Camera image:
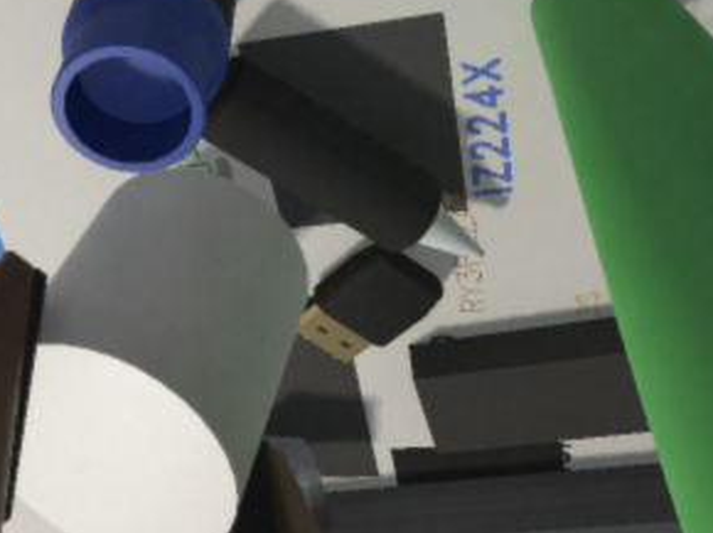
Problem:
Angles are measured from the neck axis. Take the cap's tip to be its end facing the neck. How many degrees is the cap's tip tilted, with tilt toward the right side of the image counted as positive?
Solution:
14°
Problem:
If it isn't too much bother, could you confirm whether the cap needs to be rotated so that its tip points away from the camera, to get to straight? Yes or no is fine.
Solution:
No
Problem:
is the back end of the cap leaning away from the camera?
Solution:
no
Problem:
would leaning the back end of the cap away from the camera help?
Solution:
yes
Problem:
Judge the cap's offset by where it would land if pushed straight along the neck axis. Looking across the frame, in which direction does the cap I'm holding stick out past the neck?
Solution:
To the right.
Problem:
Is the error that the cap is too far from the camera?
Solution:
Yes
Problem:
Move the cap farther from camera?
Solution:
No
